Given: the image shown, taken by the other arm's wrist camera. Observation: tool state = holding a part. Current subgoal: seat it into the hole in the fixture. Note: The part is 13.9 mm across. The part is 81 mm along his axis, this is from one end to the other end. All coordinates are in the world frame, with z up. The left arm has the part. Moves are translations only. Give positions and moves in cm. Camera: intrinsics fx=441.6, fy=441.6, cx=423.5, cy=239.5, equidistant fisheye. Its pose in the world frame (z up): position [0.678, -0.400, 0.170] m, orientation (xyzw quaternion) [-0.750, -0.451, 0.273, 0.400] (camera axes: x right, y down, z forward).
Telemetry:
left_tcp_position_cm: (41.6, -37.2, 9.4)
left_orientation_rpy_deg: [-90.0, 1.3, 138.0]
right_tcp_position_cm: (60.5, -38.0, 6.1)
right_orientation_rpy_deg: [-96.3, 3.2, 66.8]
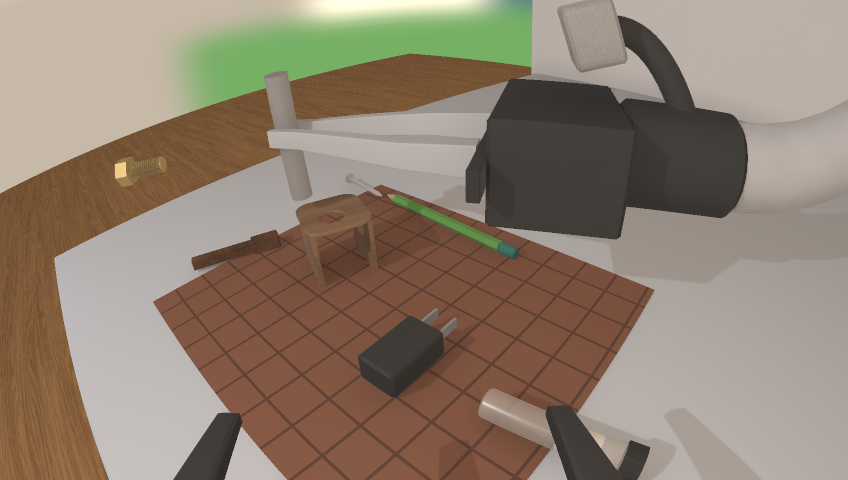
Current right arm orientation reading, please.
[-96.3, 3.2, 66.8]
